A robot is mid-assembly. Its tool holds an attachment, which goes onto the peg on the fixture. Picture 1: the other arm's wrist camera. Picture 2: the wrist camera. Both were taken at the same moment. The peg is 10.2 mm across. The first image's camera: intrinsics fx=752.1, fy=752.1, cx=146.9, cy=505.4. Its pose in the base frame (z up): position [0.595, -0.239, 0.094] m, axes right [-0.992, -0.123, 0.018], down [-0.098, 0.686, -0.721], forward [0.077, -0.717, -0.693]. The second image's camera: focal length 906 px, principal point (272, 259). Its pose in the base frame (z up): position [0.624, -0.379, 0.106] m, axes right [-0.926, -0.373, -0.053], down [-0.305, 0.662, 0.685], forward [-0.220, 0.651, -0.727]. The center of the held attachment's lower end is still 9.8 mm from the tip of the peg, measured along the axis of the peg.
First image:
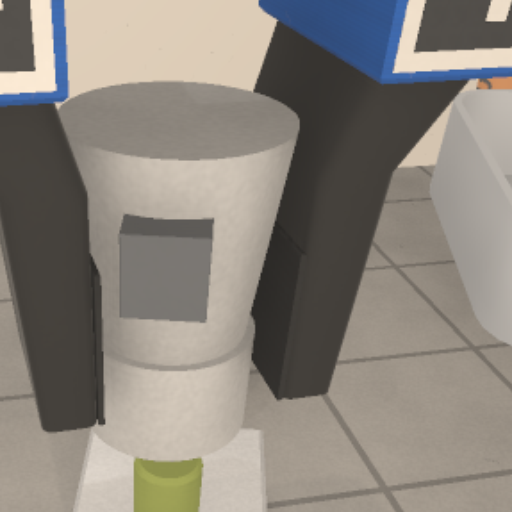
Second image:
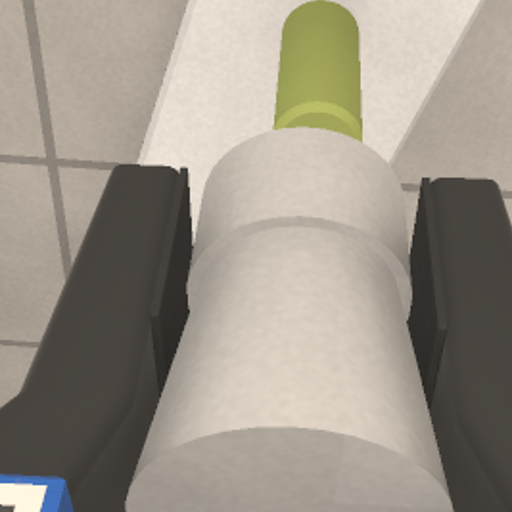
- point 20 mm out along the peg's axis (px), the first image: (174, 340)
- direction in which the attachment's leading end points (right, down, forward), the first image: [-0.02, 0.72, 0.69]
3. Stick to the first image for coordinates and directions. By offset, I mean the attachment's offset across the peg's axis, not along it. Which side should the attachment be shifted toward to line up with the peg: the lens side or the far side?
the far side
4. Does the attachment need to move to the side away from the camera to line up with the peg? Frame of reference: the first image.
Yes
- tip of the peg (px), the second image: (317, 143)
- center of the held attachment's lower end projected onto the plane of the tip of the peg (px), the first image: (162, 466)
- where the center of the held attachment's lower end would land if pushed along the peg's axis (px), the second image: (305, 153)
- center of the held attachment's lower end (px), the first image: (165, 412)
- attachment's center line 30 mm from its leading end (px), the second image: (292, 444)
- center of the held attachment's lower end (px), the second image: (302, 208)
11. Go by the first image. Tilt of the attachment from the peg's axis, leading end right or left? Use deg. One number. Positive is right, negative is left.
0
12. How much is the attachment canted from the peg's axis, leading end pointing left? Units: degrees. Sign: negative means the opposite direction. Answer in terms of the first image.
0
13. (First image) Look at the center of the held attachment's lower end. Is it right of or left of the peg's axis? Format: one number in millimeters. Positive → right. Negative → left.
-0.8
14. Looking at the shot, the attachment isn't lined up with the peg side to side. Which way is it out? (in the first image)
Left
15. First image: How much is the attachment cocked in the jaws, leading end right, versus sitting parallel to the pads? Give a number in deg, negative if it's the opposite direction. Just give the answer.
0
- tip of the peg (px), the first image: (168, 459)
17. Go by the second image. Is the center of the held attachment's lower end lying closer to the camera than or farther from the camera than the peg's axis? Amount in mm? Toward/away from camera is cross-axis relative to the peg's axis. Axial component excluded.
farther, 1.4 mm
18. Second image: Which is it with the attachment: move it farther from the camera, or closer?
Move it closer to the camera, 1.4 mm.
